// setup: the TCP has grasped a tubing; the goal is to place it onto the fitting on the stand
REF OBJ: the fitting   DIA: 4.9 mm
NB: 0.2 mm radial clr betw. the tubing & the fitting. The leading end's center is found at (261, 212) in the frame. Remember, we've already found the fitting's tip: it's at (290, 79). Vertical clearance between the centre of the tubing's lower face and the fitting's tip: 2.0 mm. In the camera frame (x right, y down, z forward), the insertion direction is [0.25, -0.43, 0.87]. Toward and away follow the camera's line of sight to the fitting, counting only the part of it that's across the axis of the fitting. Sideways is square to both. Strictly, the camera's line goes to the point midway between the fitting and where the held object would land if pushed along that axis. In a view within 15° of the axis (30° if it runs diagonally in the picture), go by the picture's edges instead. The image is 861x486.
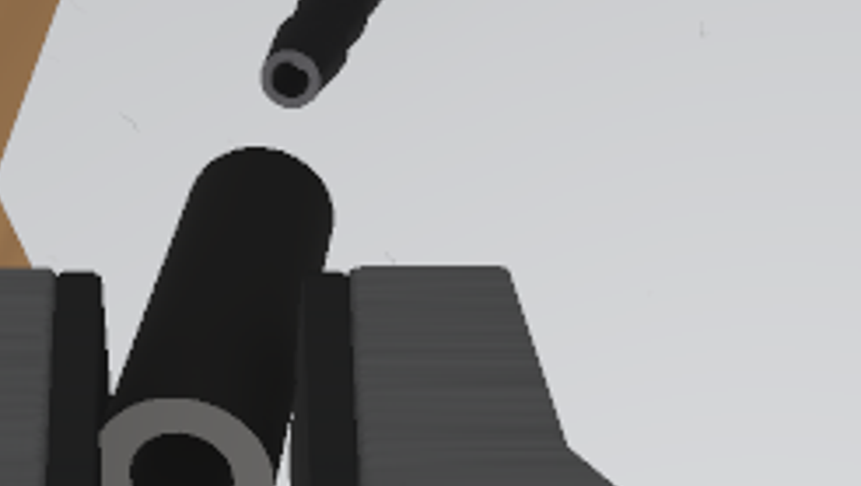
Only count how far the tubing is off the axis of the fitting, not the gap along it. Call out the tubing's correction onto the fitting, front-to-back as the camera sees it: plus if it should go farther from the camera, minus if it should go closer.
-8 mm
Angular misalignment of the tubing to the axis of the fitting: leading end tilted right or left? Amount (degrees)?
Left, 6 deg
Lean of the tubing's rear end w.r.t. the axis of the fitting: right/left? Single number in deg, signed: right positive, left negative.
6
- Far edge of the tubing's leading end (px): (227, 267)
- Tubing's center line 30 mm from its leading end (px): (181, 476)
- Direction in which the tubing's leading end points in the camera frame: [0.16, -0.47, 0.87]
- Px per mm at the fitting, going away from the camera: 14.9
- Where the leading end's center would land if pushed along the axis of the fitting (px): (268, 199)
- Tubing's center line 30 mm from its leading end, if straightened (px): (122, 450)
